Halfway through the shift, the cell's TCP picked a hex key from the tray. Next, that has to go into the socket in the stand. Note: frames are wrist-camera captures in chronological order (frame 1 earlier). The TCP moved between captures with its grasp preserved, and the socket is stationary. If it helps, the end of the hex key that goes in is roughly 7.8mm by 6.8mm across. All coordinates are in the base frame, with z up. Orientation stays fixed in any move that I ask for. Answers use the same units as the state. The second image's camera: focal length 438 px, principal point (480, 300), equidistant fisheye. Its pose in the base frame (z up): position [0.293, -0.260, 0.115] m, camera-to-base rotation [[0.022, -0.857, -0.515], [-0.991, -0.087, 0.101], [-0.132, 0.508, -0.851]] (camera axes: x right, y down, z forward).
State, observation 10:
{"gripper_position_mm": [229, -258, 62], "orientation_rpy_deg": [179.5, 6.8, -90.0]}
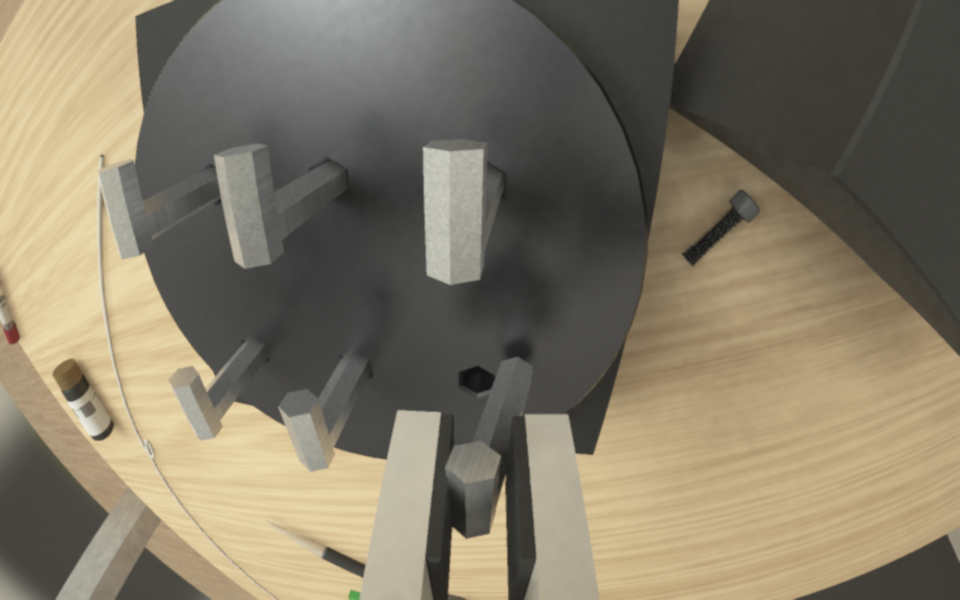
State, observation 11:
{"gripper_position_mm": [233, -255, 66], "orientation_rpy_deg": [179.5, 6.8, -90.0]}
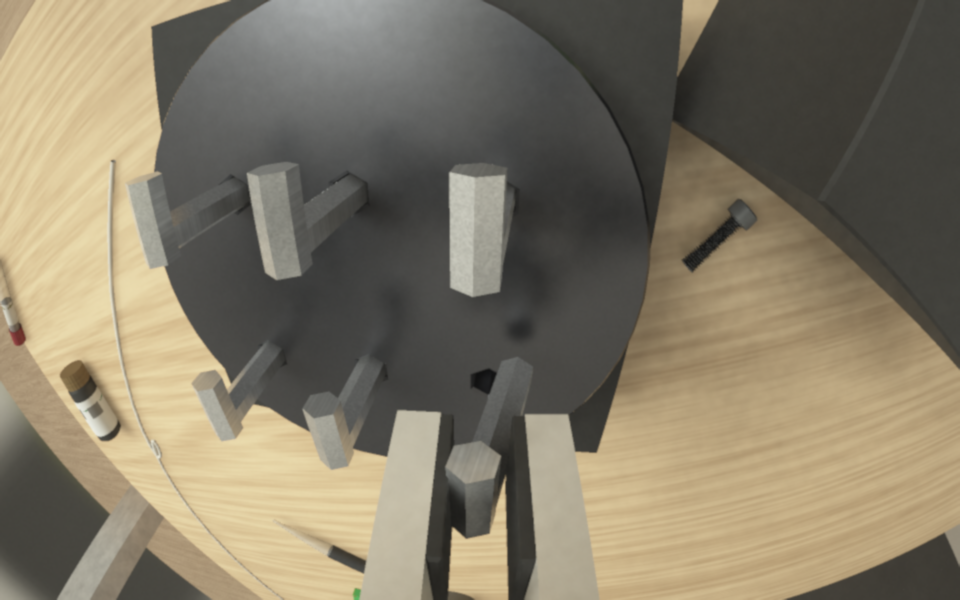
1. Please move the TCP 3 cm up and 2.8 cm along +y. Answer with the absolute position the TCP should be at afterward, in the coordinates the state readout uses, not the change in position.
[233, -227, 96]
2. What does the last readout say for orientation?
[179.5, 6.8, -90.0]
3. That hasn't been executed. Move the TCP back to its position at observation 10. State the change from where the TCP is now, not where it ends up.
[-4, -3, -4]
